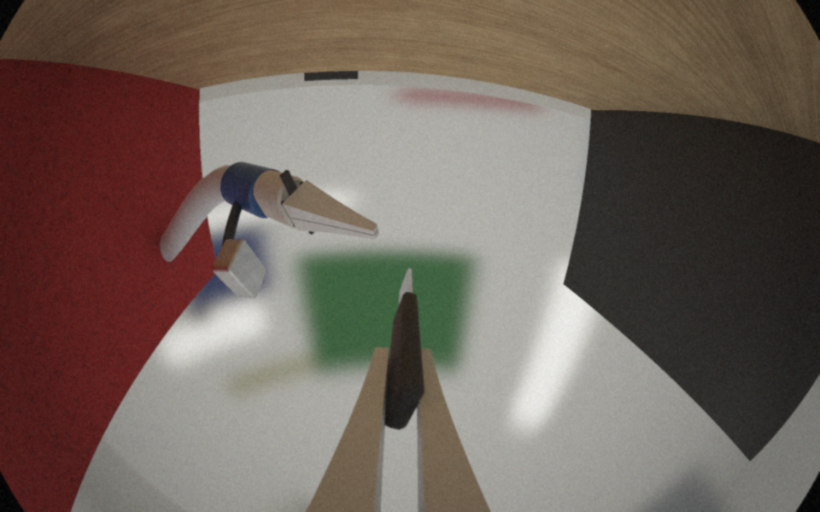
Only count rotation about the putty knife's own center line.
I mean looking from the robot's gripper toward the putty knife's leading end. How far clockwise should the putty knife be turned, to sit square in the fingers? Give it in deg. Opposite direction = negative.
-17.5

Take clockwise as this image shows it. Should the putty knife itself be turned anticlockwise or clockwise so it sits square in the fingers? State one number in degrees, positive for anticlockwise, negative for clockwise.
17.5

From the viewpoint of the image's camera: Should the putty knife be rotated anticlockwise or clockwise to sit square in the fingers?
Anticlockwise

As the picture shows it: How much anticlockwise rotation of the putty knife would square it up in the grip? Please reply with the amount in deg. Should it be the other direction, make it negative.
17.5
